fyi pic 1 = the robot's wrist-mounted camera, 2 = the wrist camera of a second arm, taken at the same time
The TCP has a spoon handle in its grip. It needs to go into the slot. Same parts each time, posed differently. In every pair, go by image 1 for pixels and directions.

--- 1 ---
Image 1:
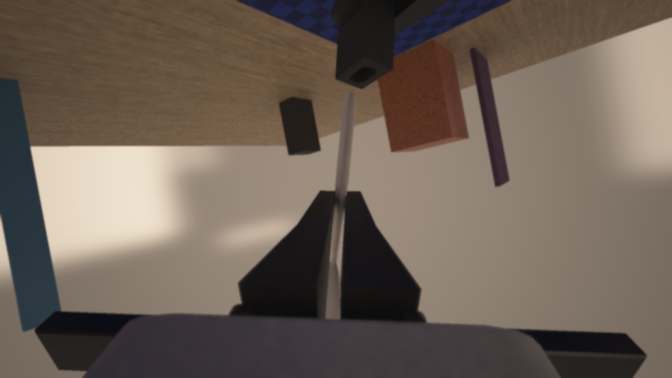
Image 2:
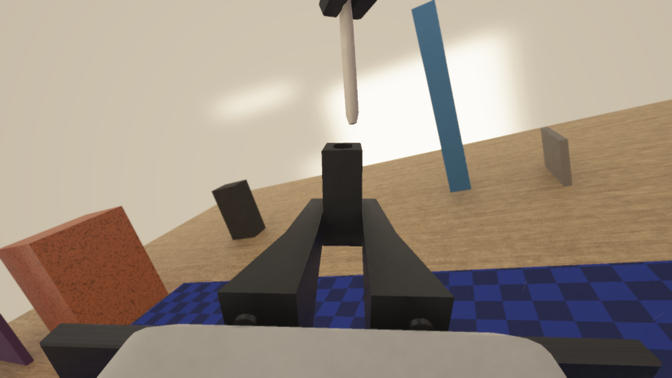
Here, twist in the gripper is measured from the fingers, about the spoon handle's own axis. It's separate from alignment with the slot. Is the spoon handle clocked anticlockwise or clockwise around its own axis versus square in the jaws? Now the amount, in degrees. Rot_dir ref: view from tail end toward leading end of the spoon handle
19 deg clockwise

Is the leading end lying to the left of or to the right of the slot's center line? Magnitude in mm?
5.2 mm left

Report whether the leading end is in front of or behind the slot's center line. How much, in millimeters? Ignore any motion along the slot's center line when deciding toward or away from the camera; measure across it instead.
0.2 mm behind

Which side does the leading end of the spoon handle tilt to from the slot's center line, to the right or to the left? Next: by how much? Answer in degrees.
3 deg right
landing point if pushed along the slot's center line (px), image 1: [351, 75]

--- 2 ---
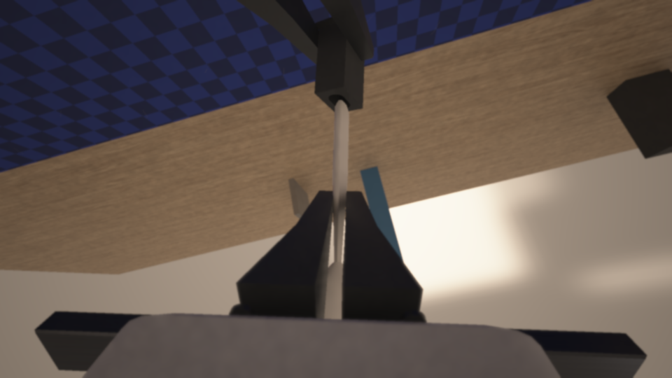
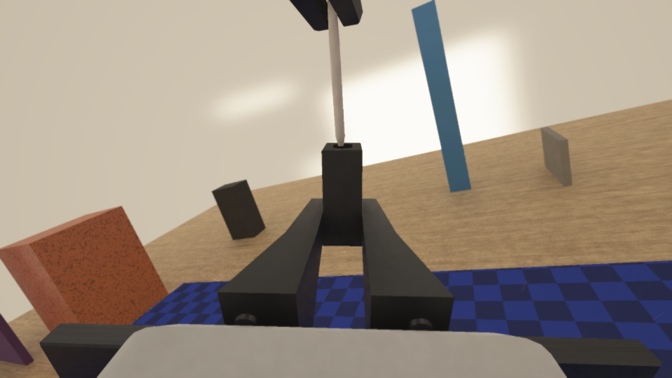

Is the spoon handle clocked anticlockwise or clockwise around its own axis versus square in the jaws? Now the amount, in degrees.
27 deg anticlockwise

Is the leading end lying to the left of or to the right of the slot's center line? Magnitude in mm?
1.4 mm right

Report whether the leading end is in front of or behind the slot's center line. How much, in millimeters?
0.8 mm behind

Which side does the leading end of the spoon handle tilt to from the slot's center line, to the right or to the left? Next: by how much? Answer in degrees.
1 deg left
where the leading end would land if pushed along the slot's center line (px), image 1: [342, 102]

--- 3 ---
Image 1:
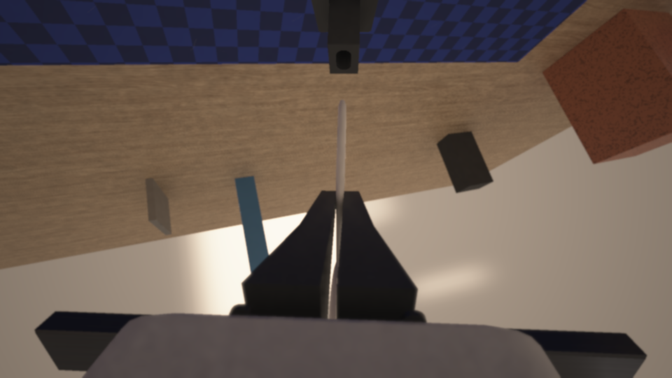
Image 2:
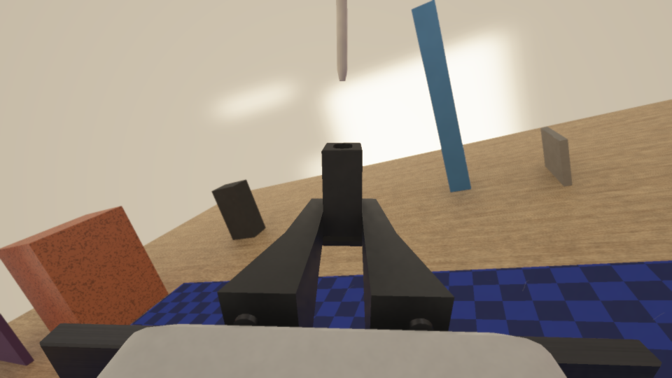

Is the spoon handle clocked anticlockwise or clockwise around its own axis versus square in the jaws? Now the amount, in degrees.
0 deg

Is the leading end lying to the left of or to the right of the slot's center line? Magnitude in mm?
0.0 mm

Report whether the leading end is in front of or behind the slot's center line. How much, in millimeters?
0.0 mm

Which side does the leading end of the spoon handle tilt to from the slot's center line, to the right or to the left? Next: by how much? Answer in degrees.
0 deg
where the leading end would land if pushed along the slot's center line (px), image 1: [343, 60]
